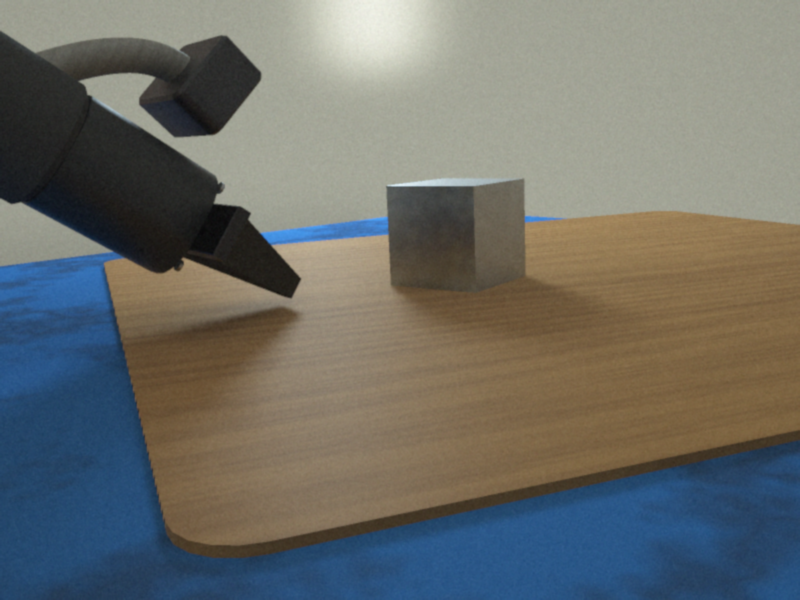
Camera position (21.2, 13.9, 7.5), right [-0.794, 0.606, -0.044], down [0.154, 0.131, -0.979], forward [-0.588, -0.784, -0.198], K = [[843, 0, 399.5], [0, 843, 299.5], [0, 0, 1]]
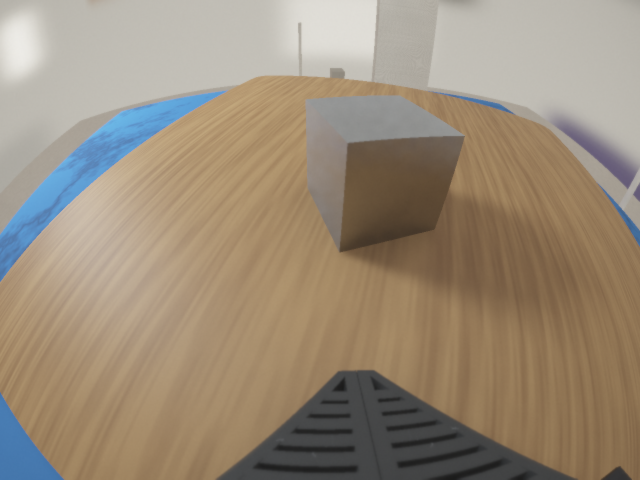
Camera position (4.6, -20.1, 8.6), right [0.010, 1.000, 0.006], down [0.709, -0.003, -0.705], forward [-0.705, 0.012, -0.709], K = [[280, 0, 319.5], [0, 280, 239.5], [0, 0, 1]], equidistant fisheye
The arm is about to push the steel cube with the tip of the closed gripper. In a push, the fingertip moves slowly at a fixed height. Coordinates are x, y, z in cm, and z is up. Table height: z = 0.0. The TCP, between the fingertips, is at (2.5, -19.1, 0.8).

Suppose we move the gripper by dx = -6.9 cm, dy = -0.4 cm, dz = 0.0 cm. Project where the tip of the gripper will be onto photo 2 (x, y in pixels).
(332, 218)

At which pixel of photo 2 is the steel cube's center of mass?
(374, 164)

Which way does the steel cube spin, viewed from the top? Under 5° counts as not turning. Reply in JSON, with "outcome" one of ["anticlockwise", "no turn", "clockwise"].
{"outcome": "clockwise"}

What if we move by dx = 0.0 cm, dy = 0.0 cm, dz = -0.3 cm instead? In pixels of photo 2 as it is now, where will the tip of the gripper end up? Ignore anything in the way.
(353, 387)

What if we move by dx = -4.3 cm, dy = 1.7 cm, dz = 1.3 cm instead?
(399, 242)

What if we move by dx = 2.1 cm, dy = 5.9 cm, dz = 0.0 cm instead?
(539, 414)
